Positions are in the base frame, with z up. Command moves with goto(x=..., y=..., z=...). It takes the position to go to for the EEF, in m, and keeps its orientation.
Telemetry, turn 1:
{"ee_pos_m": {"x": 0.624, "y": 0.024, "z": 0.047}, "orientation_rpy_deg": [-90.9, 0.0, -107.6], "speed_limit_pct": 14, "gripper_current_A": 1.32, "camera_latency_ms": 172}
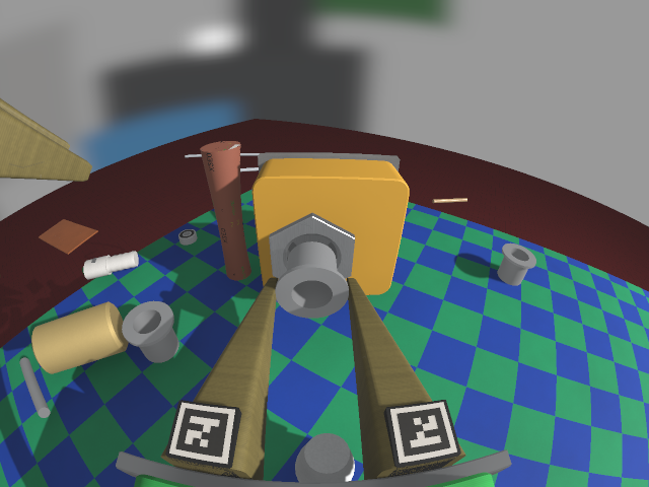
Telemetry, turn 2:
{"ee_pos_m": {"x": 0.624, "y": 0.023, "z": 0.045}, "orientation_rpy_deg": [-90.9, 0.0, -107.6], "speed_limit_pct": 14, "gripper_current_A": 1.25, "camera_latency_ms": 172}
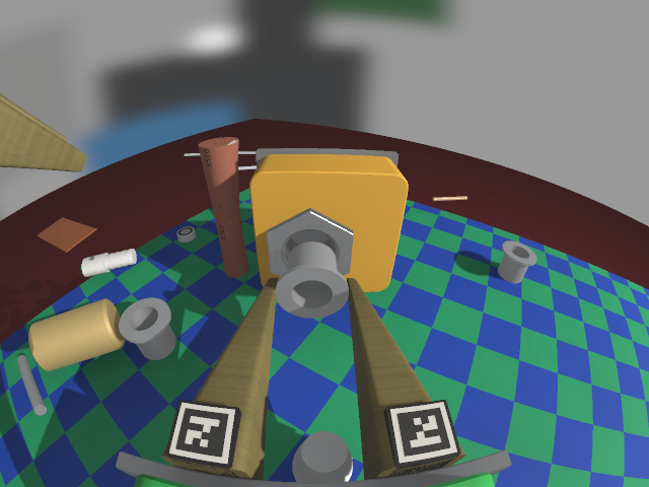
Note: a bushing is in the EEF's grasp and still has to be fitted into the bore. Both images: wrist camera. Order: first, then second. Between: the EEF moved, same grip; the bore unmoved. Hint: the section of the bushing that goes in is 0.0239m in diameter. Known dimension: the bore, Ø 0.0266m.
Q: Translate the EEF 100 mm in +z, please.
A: goto(x=0.624, y=0.023, z=0.145)
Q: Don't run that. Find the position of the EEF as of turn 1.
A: {"x": 0.624, "y": 0.024, "z": 0.047}
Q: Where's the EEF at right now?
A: {"x": 0.624, "y": 0.023, "z": 0.045}
